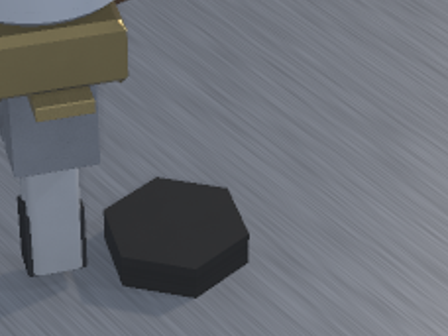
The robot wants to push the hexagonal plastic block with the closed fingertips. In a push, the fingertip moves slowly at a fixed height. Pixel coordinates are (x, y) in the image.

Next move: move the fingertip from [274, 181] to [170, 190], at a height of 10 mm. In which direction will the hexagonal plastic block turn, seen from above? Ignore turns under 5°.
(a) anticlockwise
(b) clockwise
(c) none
a
